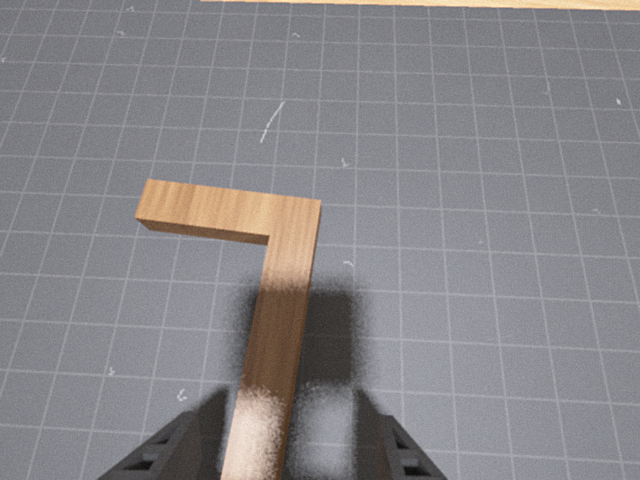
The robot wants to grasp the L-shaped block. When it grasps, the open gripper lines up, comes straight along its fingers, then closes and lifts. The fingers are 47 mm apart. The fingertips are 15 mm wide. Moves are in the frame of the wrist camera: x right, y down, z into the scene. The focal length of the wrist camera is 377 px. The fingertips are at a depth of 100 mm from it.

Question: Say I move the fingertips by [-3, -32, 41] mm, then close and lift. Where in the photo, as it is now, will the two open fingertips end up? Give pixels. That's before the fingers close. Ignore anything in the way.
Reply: [225, 292] and [351, 294]

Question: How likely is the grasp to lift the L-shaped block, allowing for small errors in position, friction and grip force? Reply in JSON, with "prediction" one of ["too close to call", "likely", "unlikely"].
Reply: {"prediction": "likely"}
